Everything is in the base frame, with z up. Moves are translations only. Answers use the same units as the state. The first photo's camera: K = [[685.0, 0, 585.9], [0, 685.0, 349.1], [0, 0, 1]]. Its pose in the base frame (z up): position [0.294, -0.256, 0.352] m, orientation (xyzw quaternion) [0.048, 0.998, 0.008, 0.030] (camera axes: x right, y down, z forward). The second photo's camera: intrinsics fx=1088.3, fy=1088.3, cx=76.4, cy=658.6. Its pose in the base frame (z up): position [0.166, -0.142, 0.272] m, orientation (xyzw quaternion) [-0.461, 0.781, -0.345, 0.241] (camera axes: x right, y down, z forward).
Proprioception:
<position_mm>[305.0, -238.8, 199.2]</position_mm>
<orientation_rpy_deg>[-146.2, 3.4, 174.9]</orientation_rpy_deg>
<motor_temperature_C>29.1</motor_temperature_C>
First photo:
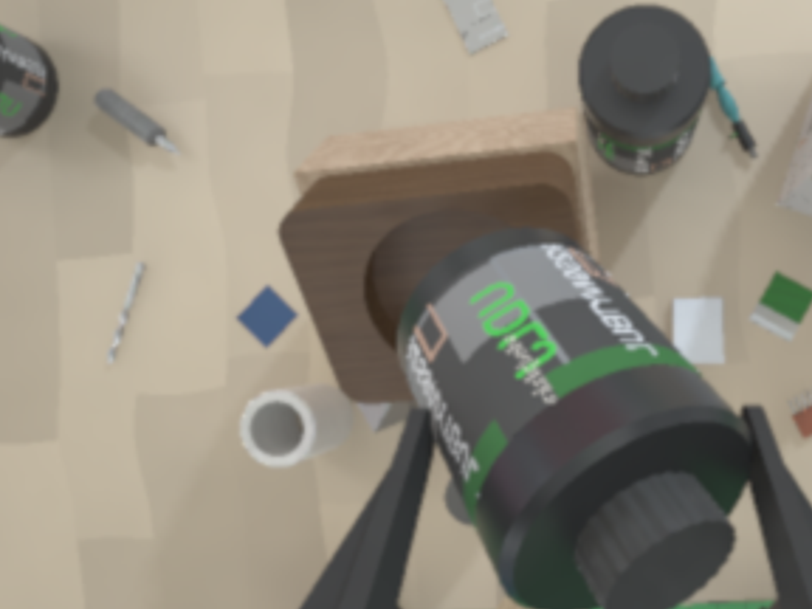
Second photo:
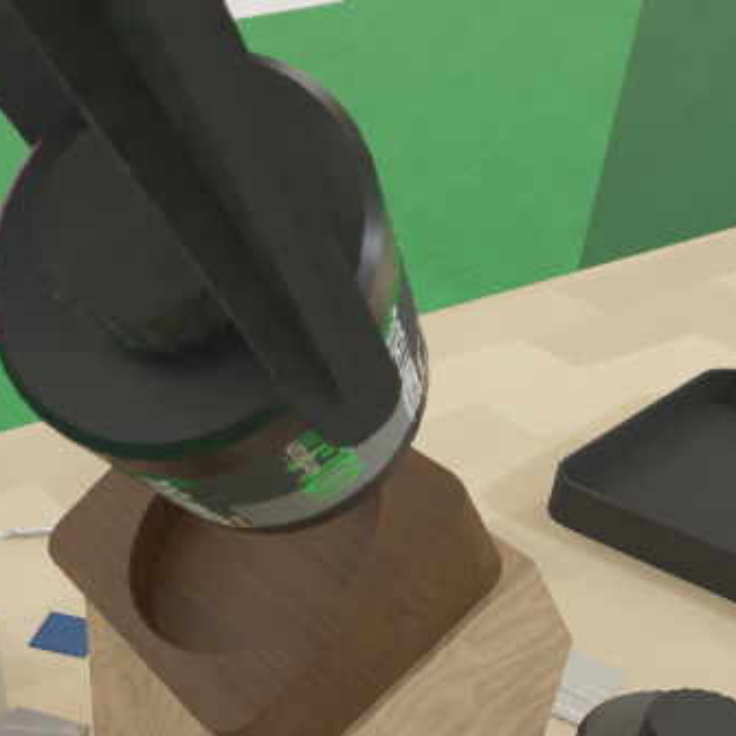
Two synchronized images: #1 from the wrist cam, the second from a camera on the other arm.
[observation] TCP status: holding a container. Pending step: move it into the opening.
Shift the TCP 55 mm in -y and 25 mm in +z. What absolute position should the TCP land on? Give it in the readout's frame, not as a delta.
[305.0, -293.8, 224.2]
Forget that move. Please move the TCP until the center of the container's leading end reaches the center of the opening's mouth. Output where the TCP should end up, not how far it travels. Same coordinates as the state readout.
[326.7, -248.5, 150.3]
